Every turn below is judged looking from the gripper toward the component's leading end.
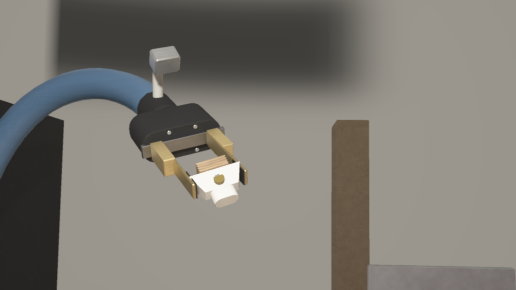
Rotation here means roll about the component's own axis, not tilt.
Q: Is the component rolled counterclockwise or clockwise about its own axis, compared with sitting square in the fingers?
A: clockwise

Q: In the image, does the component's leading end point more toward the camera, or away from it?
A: toward
